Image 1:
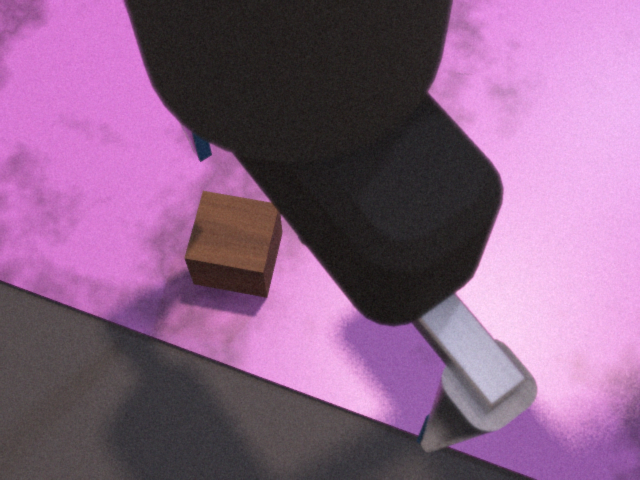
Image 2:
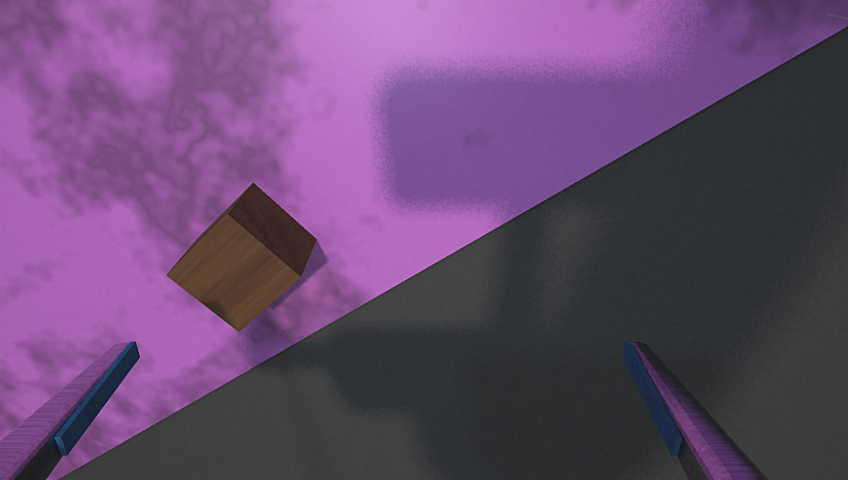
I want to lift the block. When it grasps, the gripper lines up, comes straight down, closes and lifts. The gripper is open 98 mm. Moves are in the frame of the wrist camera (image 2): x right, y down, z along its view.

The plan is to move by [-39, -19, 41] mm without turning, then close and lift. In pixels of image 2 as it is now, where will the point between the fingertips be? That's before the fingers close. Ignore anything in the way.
[249, 252]

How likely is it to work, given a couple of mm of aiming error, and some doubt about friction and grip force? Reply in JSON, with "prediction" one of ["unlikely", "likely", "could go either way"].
{"prediction": "likely"}
